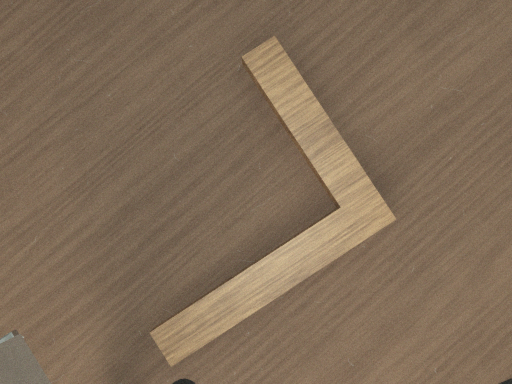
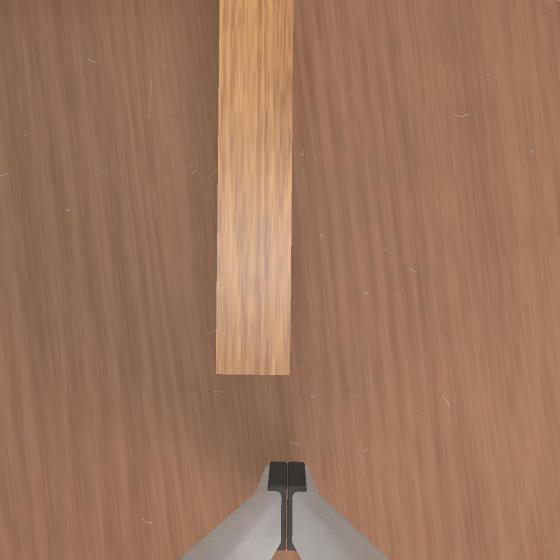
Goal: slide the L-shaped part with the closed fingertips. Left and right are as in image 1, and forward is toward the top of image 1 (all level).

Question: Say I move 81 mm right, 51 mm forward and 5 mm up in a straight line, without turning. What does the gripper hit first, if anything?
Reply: The L-shaped part
